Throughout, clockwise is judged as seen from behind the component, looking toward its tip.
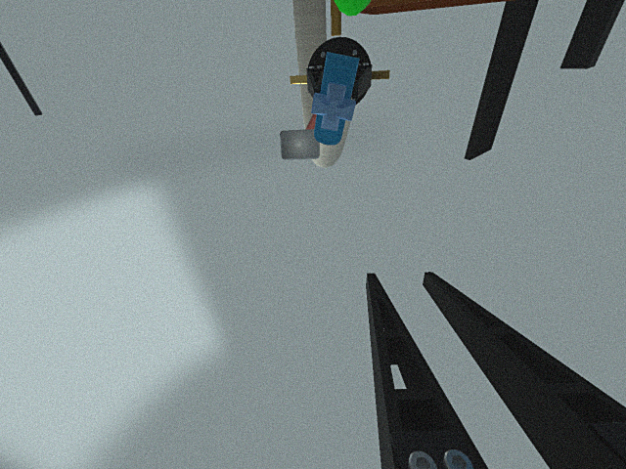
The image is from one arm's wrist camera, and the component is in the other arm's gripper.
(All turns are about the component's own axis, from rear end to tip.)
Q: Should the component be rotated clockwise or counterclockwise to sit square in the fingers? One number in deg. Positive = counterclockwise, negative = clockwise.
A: -13
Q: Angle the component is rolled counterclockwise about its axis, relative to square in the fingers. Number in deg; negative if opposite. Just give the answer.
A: 13
